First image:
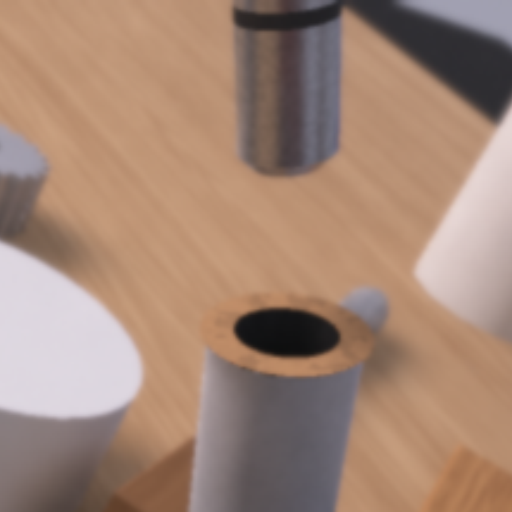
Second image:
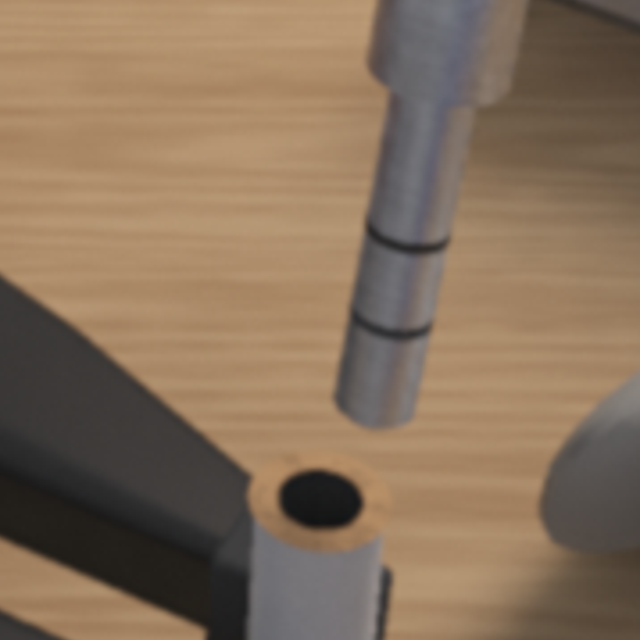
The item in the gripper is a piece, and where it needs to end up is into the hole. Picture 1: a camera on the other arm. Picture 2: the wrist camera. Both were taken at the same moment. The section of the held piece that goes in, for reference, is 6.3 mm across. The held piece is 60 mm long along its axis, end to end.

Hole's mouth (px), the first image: (286, 332)
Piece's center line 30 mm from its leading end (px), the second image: (437, 71)
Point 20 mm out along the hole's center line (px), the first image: (330, 17)
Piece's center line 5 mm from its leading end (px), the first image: (287, 84)
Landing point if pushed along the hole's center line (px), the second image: (363, 510)
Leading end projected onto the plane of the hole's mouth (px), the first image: (268, 308)
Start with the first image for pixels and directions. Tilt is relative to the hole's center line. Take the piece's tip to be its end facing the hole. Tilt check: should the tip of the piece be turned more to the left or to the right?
left
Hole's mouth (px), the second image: (320, 499)
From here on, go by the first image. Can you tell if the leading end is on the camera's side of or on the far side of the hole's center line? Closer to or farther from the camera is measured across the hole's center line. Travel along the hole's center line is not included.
Far side
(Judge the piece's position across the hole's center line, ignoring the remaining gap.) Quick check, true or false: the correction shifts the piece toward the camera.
True
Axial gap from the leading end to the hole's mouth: 10.0 mm
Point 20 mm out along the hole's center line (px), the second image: (334, 301)
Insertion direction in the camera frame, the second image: [0.01, 0.88, 0.47]
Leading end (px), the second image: (372, 413)
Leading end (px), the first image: (287, 164)
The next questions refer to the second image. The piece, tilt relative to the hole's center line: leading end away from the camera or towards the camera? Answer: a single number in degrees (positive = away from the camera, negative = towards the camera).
-5
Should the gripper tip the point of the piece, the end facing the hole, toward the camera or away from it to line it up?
Away from it
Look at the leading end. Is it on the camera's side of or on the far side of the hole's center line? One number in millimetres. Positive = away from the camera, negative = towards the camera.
-0.6
